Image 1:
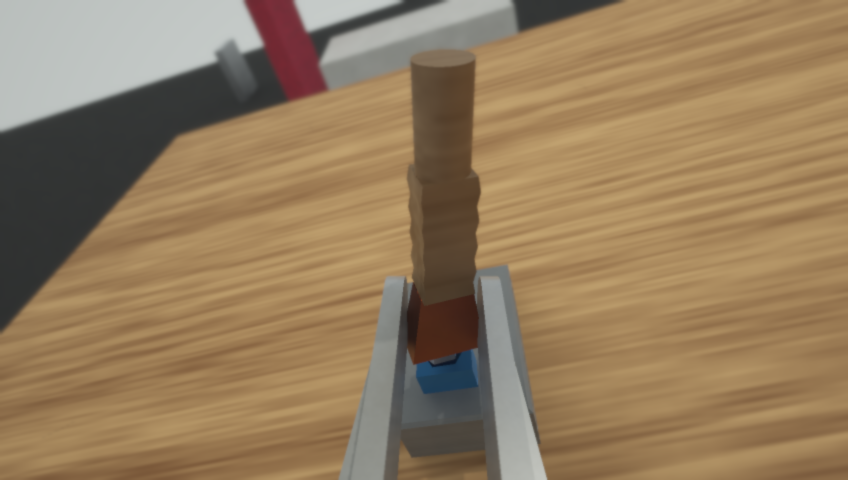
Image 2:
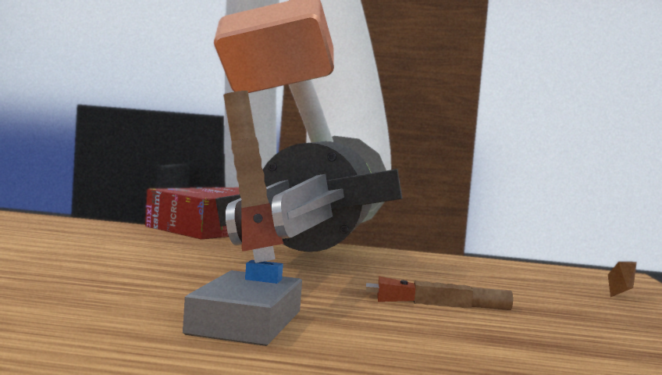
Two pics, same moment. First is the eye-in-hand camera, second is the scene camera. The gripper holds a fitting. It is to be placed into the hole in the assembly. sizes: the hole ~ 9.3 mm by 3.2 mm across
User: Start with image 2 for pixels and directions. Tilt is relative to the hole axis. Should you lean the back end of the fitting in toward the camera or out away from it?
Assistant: toward
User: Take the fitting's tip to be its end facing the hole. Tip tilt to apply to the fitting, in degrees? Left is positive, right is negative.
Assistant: +14°
